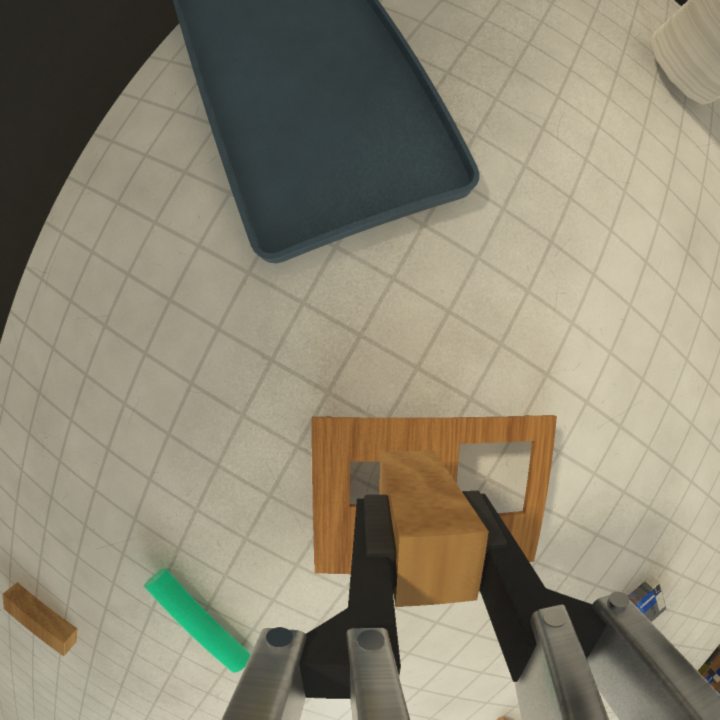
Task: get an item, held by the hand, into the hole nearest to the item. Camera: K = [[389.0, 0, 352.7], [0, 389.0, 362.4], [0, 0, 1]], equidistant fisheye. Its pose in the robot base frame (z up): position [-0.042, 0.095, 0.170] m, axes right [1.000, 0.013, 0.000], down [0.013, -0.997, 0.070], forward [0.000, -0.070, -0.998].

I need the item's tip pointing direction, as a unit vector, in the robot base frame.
[0.00, 0.01, -1.00]
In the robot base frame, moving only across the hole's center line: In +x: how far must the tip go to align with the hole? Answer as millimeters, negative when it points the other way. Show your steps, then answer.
Move right ≈ -12.6 mm, along [0.97, 0.26, 0.00]
Move away from the camera ≈ 7.4 mm, along [0.26, -0.97, 0.00]
x: -12.6 × 0.97 + 7.4 × 0.26 = -10.3 mm
Final answer: -10.3
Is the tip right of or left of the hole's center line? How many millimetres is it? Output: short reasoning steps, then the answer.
Tip at (406, 476), hole at (374, 484)
Gap along the axis ≈ 17.6 mm
Pushed straight in, it lands at (400, 461)
Its miss has a component of 30.9 px right
Scale that way ≈ 2.45 px/mm
Offset = 30.9 / 2.45 = 12.6 mm
Final answer: right, 12.6 mm
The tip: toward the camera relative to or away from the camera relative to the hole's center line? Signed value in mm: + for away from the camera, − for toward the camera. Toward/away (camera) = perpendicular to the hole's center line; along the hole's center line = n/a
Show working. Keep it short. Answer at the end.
Tip at (406, 476), hole at (374, 484)
Gap along the axis ≈ 17.6 mm
Pushed straight in, it lands at (400, 461)
Its miss has a component of 16.8 px toward the camera
Scale that way ≈ 2.26 px/mm
Offset = 16.8 / 2.26 = 7.4 mm
Final answer: -7.4
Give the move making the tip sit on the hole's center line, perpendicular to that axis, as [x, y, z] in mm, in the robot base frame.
[-10.3, -10.4, 0.0]
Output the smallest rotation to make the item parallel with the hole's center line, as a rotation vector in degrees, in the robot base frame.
[0, 0, 0]
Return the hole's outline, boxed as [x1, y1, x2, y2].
[349, 461, 400, 506]
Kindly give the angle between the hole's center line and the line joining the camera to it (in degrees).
22 degrees
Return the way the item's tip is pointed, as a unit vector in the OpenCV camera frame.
[0.00, -0.08, 1.00]
